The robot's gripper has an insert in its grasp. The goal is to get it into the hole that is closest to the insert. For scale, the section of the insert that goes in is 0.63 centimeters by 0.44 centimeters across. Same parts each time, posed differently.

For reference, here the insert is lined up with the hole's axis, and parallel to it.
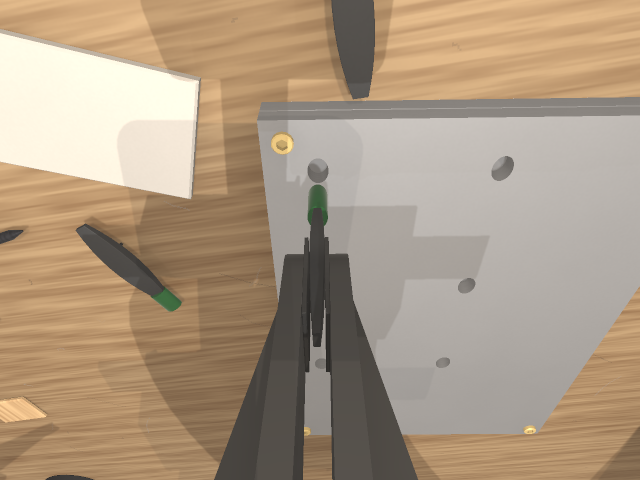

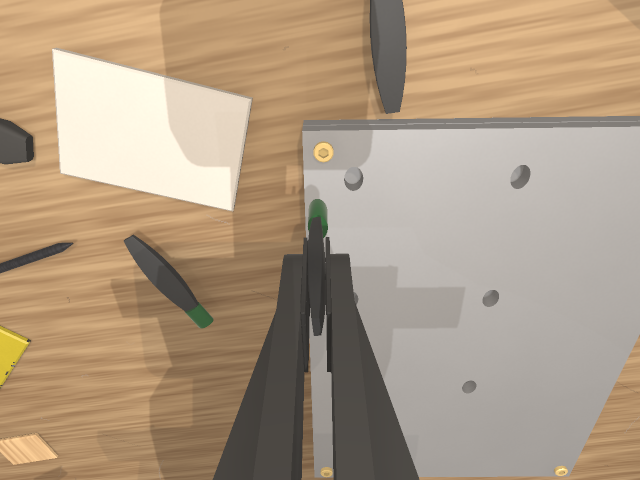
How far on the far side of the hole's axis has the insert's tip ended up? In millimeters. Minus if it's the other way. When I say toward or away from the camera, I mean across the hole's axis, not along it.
-1.2
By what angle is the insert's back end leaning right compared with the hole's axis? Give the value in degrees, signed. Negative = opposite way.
0
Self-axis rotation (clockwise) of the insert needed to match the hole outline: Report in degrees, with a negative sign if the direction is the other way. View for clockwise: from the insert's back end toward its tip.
5
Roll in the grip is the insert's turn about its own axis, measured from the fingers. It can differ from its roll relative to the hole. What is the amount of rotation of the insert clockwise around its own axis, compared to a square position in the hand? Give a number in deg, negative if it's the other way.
-5
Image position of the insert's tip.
(318, 210)
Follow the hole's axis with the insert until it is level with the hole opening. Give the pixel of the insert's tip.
(318, 177)
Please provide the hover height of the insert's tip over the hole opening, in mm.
19.6 mm

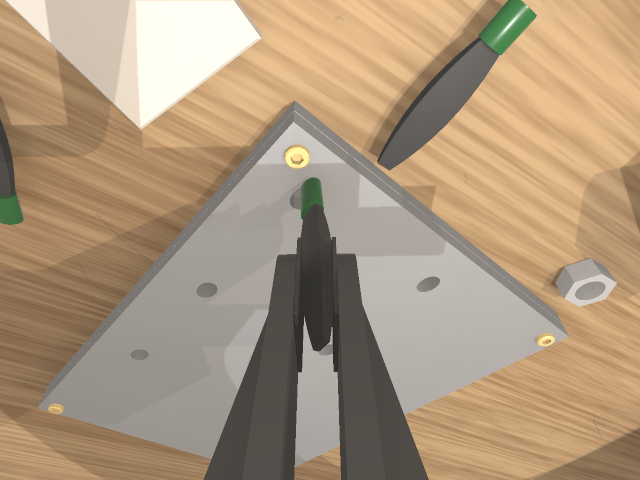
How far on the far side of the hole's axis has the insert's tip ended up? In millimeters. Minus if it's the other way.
-3.7
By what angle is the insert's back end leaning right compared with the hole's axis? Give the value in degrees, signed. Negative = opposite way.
3
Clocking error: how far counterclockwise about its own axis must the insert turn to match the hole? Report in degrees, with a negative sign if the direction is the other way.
-11
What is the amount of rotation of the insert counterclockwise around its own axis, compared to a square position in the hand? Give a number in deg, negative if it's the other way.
-31
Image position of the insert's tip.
(310, 187)
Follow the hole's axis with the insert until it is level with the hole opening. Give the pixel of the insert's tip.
(310, 185)
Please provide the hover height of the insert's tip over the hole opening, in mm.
0.6 mm

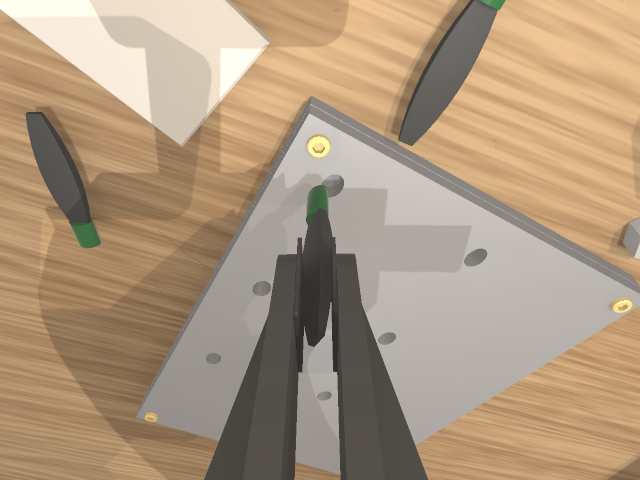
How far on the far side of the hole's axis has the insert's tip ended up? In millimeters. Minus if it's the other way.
-1.8
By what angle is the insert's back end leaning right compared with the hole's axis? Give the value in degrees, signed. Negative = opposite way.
2
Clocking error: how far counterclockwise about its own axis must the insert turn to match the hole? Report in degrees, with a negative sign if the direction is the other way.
0
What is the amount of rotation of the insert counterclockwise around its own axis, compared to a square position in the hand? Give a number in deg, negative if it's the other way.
-29
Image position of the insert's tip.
(317, 195)
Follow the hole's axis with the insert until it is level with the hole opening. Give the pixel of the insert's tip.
(318, 179)
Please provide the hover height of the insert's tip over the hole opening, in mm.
7.0 mm

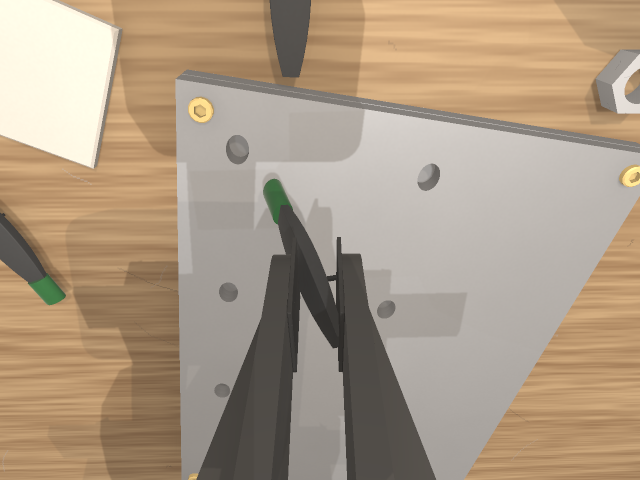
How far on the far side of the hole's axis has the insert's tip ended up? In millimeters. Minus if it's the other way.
3.7
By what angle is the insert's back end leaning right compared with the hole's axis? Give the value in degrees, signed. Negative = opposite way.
22
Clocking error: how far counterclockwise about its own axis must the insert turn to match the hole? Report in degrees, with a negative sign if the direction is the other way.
-1
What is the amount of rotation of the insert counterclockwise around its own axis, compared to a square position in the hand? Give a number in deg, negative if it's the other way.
-12
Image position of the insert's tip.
(272, 189)
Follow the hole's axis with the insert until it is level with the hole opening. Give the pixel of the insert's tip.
(274, 175)
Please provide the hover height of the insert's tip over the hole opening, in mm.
7.5 mm

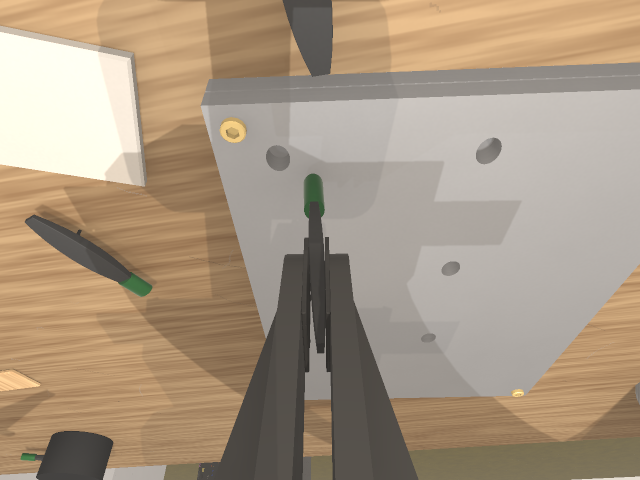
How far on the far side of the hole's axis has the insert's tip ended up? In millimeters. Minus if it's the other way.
4.5
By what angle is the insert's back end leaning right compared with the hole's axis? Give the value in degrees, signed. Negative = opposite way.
2
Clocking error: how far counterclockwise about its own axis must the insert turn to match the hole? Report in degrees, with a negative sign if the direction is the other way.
1
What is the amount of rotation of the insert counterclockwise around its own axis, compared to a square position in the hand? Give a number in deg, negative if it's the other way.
0
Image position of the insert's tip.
(313, 183)
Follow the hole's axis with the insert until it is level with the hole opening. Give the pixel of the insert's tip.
(313, 176)
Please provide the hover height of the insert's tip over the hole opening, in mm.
2.5 mm
